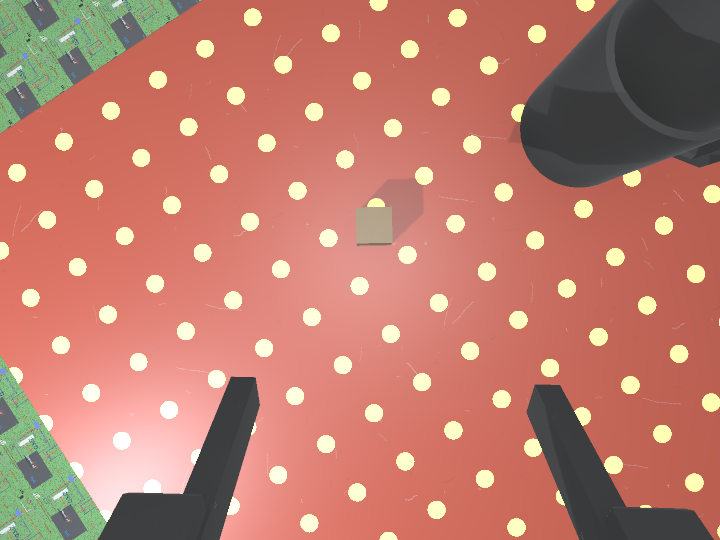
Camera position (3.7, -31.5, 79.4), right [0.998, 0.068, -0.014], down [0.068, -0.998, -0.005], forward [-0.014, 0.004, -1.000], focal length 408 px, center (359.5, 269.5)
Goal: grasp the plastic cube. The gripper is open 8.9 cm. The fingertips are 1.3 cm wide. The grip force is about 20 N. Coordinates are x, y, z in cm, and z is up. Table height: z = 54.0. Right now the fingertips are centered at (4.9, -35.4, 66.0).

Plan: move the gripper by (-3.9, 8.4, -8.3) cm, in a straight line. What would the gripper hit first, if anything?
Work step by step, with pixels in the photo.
Path of the gripper's tip: (393, 392) to (321, 184)
Height above the table: 12.0 cm to 3.7 cm
Nothing is in the way.
Answer: Nothing
